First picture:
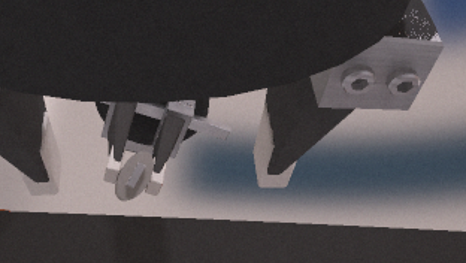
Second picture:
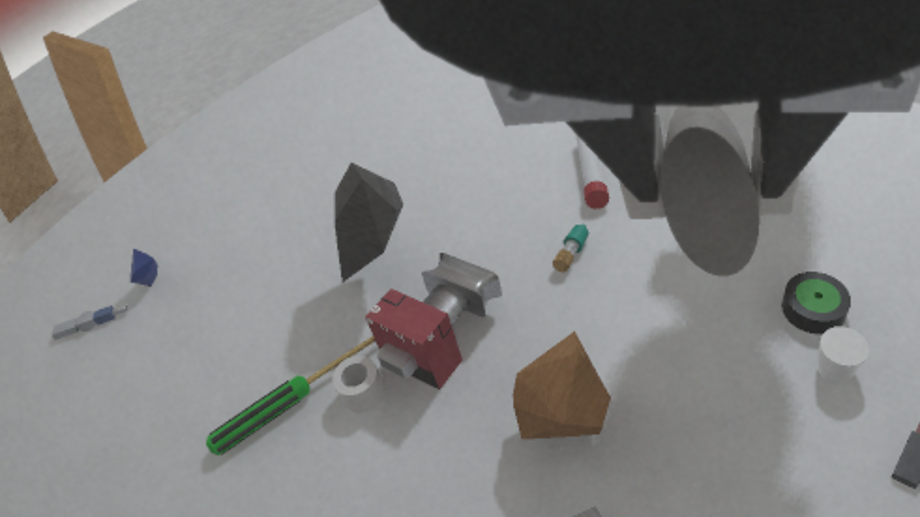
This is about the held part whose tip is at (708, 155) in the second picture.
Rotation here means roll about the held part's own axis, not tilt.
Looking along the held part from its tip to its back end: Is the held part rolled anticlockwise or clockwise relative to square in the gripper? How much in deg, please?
clockwise, 12 degrees
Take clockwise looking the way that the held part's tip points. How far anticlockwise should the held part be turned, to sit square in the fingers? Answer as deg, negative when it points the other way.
-12
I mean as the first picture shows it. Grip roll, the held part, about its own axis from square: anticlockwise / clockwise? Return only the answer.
clockwise
